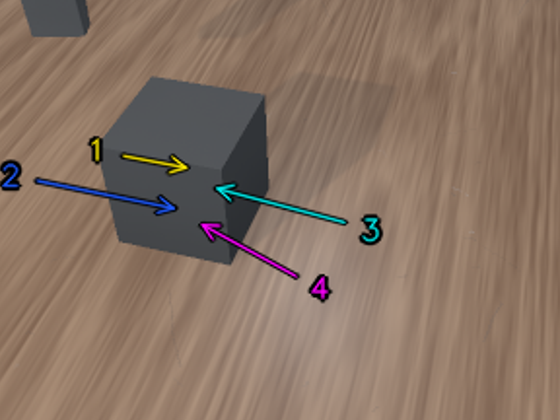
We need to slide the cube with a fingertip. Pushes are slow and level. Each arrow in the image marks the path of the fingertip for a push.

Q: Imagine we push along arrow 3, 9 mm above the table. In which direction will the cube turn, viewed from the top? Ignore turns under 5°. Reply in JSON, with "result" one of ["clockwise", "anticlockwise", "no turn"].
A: {"result": "anticlockwise"}
